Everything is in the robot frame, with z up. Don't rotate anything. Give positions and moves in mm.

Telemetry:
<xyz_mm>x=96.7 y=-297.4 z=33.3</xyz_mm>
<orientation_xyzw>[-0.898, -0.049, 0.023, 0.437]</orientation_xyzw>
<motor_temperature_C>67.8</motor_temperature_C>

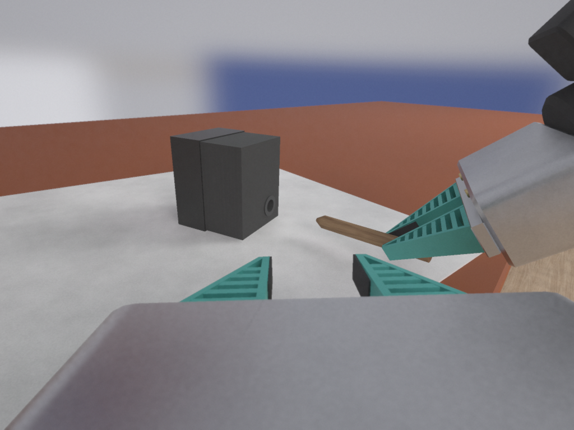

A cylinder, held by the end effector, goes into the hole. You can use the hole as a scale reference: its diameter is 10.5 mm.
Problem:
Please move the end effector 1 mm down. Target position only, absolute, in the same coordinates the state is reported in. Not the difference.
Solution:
x=96.7 y=-297.4 z=32.3
